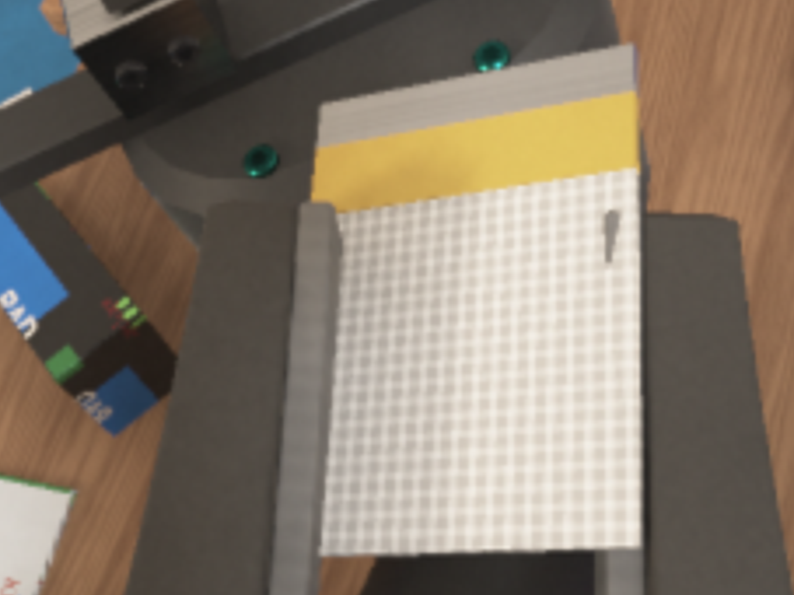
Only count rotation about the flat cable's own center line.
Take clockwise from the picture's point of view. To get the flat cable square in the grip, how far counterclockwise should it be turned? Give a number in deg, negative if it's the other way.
-22

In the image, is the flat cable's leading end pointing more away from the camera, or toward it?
away
